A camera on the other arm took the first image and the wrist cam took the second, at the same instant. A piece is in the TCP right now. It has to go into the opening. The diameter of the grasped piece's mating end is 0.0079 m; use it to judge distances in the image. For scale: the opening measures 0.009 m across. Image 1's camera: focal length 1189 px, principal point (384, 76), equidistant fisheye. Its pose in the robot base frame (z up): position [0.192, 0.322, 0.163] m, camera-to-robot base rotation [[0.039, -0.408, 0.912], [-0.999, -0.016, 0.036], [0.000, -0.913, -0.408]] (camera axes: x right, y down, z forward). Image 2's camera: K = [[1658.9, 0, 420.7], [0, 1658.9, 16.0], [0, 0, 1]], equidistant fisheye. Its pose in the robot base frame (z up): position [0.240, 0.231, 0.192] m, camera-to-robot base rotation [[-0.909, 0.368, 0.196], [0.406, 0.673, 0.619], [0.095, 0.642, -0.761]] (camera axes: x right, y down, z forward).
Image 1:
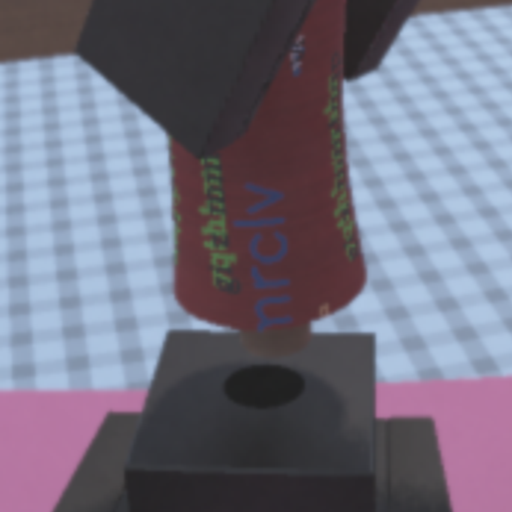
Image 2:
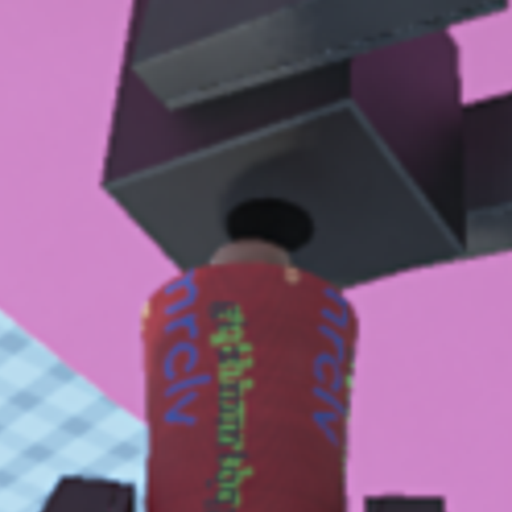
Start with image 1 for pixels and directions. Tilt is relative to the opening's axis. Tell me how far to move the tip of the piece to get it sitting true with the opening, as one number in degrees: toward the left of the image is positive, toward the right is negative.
2.7°
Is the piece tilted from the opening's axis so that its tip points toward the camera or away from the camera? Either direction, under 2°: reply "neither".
neither
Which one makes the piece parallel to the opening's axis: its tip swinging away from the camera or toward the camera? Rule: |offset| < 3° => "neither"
neither
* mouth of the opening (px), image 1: (264, 385)
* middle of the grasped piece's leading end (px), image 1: (276, 338)
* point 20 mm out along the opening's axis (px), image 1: (255, 222)
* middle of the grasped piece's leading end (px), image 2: (251, 265)
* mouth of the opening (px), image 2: (269, 226)
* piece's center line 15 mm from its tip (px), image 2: (248, 396)
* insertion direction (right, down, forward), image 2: [0.00, -0.68, 0.73]
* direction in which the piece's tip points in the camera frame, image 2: [-0.04, -0.70, 0.71]
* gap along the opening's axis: 5.6 mm
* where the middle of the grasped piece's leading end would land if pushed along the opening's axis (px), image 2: (255, 220)
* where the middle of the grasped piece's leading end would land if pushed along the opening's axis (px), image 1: (278, 382)
